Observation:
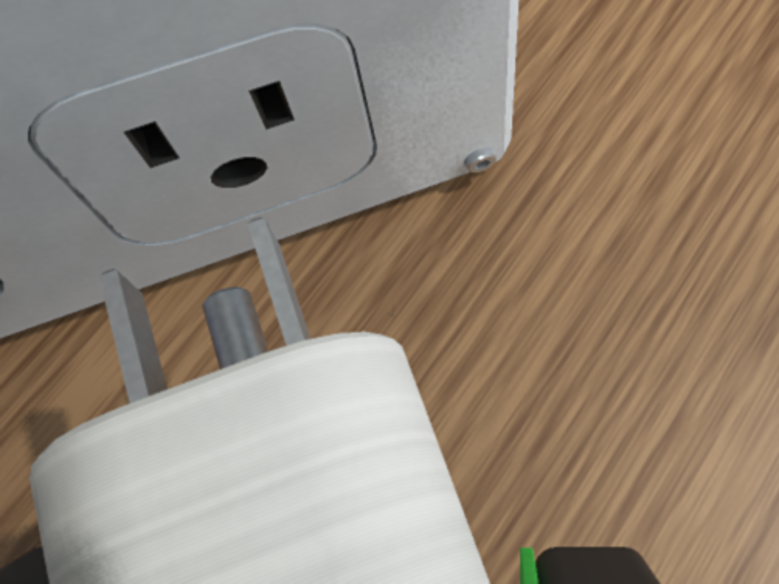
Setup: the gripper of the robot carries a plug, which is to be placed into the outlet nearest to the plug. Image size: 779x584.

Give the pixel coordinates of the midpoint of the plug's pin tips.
[208, 275]

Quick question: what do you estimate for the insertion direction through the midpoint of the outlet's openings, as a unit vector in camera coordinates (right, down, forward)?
[-0.37, -0.85, 0.38]

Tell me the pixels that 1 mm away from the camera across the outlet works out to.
4.8

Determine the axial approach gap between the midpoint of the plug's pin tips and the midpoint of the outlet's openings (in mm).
17

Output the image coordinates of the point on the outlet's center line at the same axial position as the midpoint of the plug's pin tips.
[270, 289]

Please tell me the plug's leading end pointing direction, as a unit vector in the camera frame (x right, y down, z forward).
[-0.37, -0.85, 0.37]

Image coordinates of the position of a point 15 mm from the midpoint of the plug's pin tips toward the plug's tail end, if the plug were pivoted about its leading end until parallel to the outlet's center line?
[252, 428]

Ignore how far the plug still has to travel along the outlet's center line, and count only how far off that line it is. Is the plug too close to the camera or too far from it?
Too close

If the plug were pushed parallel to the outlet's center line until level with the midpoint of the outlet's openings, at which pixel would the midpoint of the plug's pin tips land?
[164, 122]
